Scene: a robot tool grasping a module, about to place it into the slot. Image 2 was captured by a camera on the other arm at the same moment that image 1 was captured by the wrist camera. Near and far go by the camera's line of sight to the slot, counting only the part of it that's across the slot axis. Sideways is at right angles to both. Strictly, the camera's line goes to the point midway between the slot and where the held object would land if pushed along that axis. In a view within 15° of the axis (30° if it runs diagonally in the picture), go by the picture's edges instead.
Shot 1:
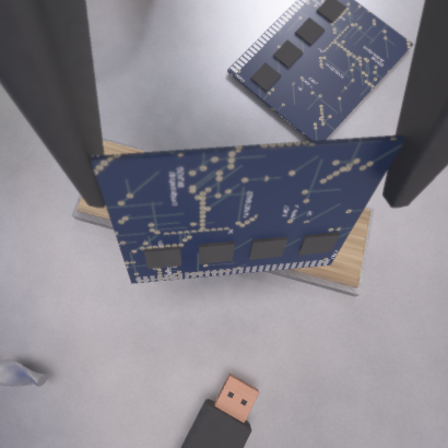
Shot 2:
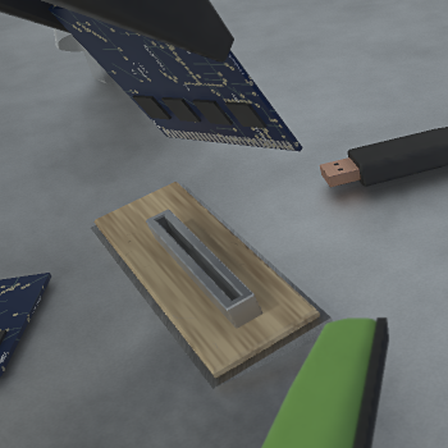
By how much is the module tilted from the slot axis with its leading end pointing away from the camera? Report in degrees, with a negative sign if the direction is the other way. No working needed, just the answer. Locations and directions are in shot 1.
-17.1
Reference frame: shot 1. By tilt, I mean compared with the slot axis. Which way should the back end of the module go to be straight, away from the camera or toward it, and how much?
Toward the camera, 17.1 degrees.
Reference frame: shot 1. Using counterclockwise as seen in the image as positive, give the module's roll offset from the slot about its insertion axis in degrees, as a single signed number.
22.0
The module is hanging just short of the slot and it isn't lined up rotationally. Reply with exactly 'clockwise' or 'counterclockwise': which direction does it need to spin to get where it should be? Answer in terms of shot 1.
clockwise
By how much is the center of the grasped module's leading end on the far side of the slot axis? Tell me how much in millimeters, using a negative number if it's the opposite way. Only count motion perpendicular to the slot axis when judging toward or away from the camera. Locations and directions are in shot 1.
-31.0
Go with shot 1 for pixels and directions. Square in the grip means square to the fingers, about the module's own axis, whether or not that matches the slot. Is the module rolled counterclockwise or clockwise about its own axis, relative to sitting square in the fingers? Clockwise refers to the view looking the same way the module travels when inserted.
counterclockwise
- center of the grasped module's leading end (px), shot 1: x=232, y=272
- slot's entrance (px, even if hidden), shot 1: x=197, y=195
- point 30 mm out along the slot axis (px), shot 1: x=196, y=155
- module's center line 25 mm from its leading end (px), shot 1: x=240, y=224
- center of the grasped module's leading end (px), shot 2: x=231, y=142
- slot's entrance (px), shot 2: x=194, y=253
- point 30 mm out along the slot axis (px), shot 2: x=147, y=165
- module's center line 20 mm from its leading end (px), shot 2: x=190, y=93
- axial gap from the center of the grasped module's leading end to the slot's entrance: 17.4 mm
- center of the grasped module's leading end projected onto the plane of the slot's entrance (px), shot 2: x=251, y=189
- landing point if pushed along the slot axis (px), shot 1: x=228, y=282
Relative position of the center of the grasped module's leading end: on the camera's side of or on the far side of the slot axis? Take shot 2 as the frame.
far side
